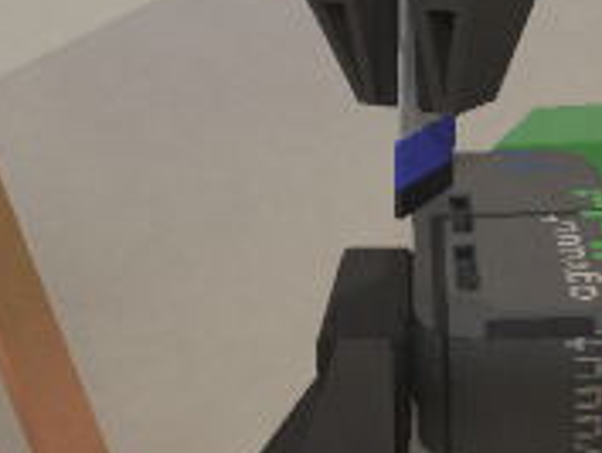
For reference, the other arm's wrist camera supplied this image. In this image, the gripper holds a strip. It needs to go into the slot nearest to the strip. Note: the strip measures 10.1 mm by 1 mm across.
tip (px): x=424, y=201
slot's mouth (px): x=460, y=211
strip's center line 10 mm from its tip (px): x=426, y=123
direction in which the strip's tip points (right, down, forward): [-0.04, 0.91, 0.41]
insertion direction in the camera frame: [0.01, 0.96, 0.29]
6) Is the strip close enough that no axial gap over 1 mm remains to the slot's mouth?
yes
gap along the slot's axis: 0.6 mm
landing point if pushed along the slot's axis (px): x=424, y=206
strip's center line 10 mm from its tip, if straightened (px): x=422, y=119
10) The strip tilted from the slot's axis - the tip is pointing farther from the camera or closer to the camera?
farther
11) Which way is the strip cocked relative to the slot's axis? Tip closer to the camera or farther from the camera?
farther
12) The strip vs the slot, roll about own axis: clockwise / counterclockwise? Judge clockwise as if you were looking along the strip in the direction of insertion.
clockwise
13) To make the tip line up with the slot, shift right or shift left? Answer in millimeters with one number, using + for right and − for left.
4.1
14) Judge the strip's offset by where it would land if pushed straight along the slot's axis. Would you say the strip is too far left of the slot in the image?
Yes
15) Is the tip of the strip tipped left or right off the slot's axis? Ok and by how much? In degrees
3 degrees left
